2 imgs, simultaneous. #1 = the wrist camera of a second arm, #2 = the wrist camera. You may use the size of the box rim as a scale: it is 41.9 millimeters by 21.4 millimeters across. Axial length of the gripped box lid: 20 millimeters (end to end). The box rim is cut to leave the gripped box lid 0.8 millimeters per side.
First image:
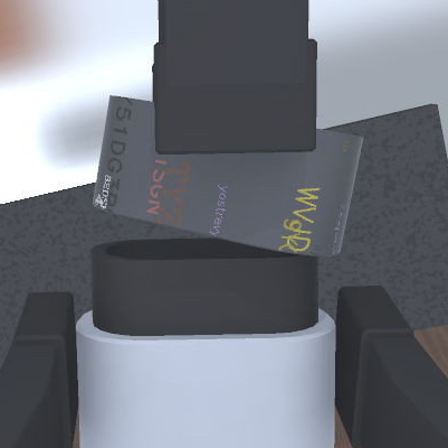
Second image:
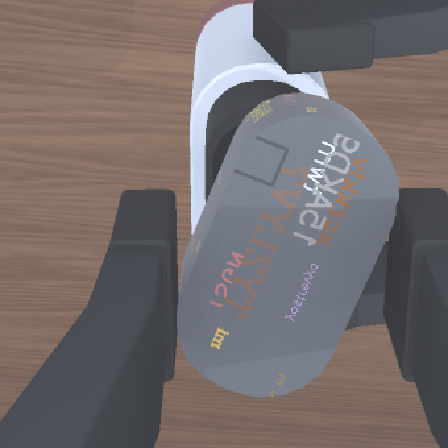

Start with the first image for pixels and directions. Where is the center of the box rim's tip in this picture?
(203, 247)
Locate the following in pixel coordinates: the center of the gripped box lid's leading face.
(212, 226)
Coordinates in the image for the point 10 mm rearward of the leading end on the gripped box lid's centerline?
(222, 172)
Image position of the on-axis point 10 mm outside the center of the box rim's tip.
(202, 194)
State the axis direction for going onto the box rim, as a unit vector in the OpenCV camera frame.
[0.02, 0.99, 0.13]
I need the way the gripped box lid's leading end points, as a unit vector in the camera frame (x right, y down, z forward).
[-0.17, 0.98, 0.12]
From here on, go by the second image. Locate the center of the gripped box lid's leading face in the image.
(277, 218)
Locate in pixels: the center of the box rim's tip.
(264, 214)
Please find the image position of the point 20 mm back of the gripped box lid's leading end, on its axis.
(286, 260)
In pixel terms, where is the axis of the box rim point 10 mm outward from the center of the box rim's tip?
(267, 243)
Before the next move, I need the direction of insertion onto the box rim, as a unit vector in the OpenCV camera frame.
[0.01, -0.35, 0.94]
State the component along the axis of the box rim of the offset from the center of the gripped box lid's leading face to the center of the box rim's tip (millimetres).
4.3 mm
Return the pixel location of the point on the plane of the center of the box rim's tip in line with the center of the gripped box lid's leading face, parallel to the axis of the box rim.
(275, 207)
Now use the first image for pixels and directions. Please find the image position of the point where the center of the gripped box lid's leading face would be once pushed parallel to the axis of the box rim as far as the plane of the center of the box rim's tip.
(212, 249)
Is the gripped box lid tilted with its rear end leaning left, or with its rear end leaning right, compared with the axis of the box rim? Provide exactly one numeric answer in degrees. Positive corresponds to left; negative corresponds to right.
-11
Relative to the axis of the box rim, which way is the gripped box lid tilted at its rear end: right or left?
Right
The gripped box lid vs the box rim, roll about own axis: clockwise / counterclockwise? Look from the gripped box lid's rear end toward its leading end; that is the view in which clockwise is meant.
Clockwise
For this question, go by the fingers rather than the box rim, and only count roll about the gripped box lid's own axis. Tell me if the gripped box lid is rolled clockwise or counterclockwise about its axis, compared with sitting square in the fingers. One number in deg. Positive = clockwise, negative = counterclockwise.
22
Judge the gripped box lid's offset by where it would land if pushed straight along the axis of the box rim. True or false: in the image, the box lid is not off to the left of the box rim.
True
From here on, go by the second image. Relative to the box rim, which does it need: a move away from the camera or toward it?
away
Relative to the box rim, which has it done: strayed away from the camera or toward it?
toward
